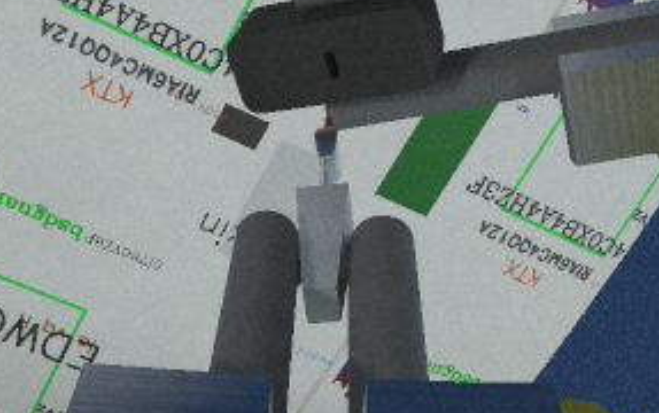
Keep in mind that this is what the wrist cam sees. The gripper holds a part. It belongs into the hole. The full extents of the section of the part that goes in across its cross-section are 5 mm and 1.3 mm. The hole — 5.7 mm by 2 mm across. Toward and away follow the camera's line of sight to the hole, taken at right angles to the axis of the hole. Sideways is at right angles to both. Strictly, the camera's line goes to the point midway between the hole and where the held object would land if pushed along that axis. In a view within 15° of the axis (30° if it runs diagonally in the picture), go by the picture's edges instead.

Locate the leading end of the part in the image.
(329, 128)
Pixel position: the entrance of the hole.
(331, 65)
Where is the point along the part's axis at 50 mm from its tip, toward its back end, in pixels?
(323, 275)
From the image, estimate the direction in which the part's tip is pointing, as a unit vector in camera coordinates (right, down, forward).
[0.03, -0.41, 0.91]
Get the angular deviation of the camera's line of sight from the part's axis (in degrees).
24 degrees
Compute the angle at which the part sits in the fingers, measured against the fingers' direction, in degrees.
0 degrees
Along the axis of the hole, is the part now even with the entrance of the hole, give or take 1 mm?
yes
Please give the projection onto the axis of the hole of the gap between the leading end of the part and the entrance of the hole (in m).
0.000 m
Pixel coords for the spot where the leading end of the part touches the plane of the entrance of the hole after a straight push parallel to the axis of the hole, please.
(329, 127)
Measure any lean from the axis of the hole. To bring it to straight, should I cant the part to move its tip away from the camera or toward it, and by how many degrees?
Tip toward the camera, 9°
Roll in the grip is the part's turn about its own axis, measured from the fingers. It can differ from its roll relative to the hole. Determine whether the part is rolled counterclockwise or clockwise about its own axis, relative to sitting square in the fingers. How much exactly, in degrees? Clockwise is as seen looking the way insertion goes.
counterclockwise, 9 degrees
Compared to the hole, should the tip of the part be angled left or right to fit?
Right.
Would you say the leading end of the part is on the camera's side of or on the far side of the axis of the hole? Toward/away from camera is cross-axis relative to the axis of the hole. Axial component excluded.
far side
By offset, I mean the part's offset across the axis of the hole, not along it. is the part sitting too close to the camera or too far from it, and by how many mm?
too far from the camera, 12 mm
